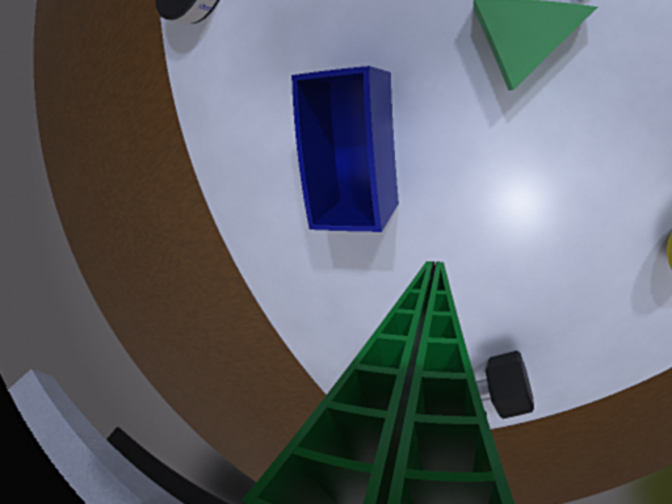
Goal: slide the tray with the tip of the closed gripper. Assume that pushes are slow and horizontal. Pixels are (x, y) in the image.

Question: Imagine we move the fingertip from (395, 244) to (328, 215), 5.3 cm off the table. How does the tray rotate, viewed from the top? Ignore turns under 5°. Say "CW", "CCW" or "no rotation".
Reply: CW
